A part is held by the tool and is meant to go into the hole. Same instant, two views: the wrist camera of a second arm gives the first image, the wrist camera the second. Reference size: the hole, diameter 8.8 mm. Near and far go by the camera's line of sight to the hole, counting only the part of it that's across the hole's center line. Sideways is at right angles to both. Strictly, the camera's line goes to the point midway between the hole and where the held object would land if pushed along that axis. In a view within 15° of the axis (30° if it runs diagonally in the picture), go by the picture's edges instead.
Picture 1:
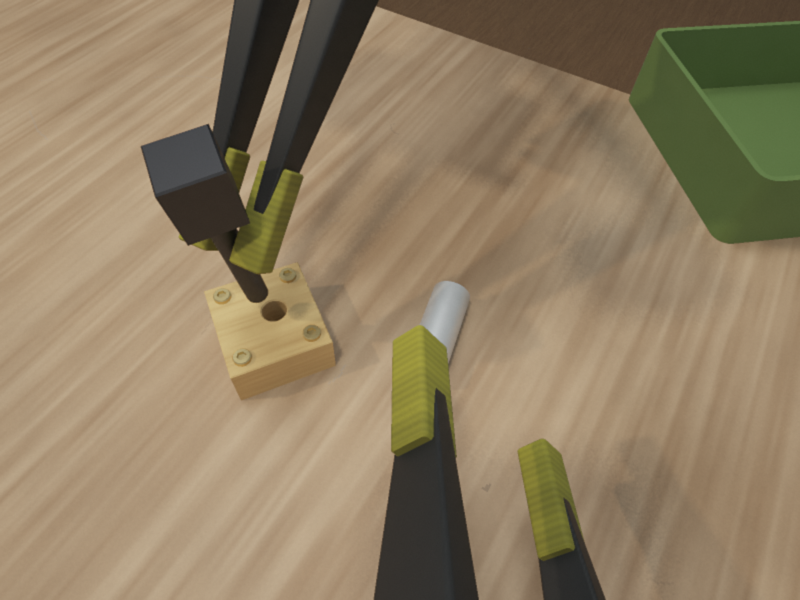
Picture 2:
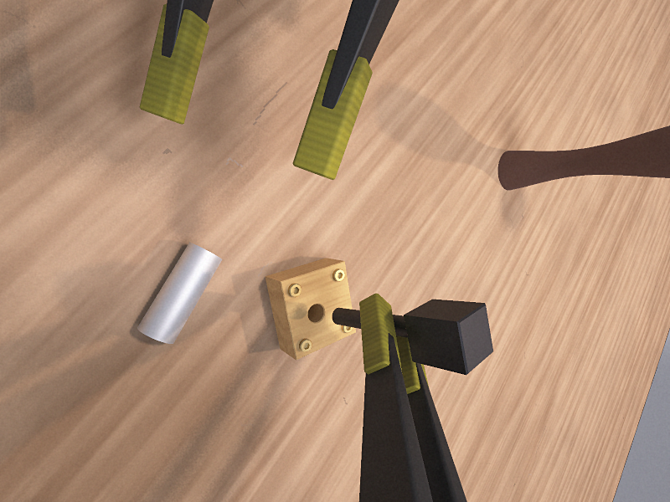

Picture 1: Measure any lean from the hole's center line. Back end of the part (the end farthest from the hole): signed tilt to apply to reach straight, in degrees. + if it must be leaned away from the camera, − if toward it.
6°
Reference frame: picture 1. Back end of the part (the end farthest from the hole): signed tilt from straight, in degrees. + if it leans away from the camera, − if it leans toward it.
-6°
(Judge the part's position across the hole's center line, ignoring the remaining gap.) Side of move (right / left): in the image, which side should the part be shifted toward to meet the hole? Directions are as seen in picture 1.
Right
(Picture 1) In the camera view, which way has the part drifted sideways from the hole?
To the left
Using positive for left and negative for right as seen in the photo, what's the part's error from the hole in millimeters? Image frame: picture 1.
+4 mm
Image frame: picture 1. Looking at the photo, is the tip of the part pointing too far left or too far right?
It's pointing too far right.
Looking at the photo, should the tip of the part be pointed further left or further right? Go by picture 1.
It should be pointed further left.
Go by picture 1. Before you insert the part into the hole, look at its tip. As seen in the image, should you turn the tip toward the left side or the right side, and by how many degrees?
The left side, 6 degrees
